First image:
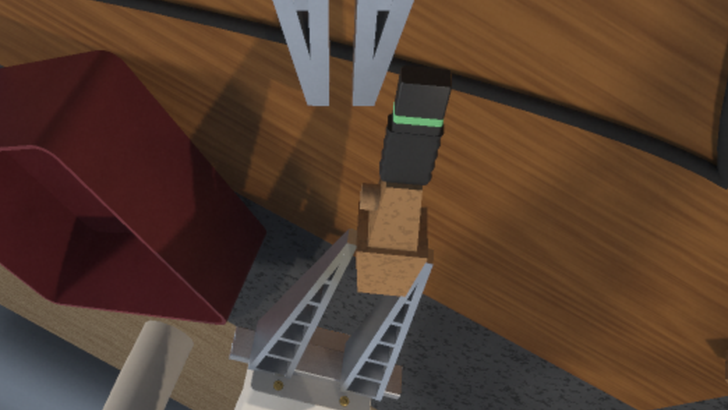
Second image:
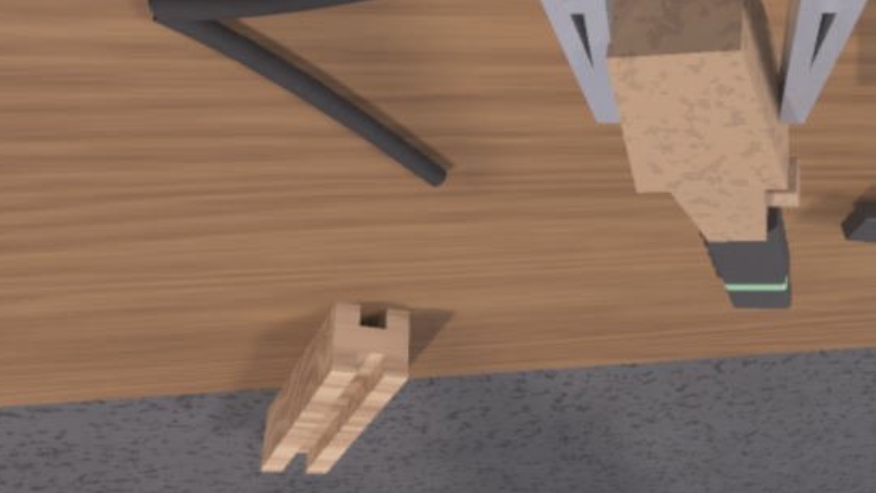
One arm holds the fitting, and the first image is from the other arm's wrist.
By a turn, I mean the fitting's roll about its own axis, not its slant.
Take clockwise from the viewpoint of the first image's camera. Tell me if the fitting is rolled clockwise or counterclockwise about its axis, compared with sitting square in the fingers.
counterclockwise

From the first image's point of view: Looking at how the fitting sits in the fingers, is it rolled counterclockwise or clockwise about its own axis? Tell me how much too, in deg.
3 degrees counterclockwise

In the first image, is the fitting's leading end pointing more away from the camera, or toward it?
toward

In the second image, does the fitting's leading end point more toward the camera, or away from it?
away
